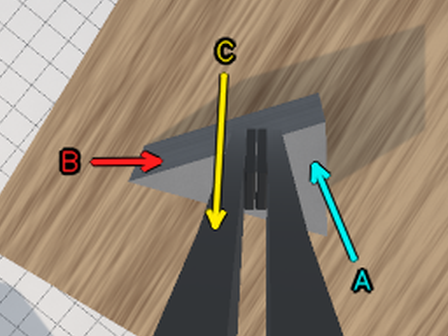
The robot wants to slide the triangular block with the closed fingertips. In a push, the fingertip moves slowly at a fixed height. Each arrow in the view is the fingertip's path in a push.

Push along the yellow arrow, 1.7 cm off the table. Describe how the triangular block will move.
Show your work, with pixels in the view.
The push goes from [224, 75] to [215, 226].
In the view, it goes mostly down.
The center of mass is at [260, 160].
The push's line passes left of the center of mass.
Pushing down, left of the center of mass, turns it counterclockwise.
Answer: It slides, and turns counterclockwise by about 50° (seen from above).
